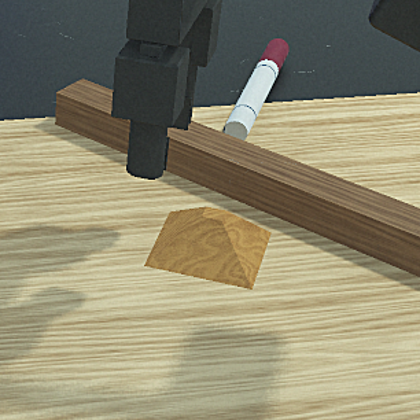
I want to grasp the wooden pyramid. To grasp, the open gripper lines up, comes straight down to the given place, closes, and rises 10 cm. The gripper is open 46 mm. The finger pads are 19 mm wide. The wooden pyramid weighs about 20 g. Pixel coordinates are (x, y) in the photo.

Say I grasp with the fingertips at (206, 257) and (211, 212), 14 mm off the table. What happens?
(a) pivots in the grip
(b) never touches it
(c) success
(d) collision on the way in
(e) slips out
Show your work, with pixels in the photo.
Way in: a finger hits the wooden pyramid at (195, 209).
Answer: d
